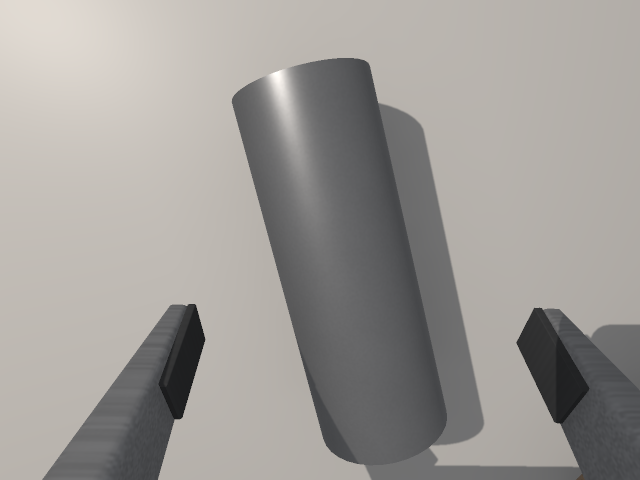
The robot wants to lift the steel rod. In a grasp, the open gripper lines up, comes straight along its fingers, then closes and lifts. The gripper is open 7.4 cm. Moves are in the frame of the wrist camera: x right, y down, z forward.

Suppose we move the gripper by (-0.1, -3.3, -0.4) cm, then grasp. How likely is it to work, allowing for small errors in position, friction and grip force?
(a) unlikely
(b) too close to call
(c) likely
a
